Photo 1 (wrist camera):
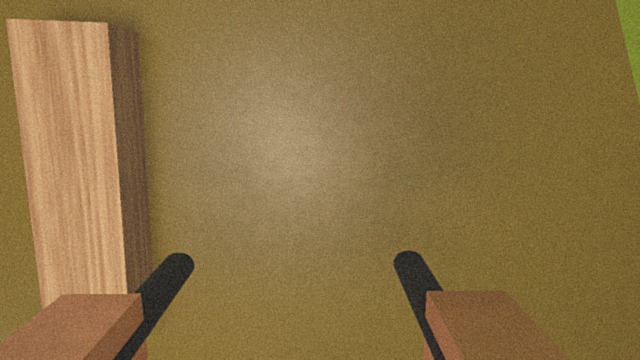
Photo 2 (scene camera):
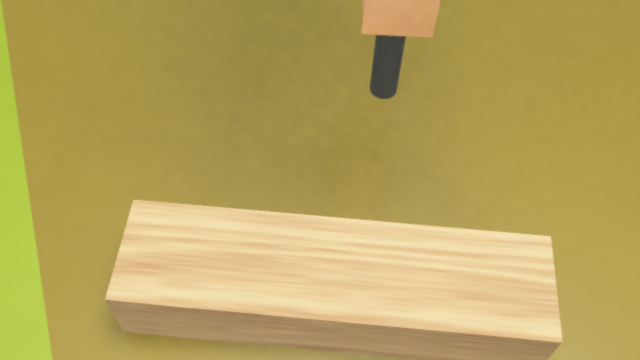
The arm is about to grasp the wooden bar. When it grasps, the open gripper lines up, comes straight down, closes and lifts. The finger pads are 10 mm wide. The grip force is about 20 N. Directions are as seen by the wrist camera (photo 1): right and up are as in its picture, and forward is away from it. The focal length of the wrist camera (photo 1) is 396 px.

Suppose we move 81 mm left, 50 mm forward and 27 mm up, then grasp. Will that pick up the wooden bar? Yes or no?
No
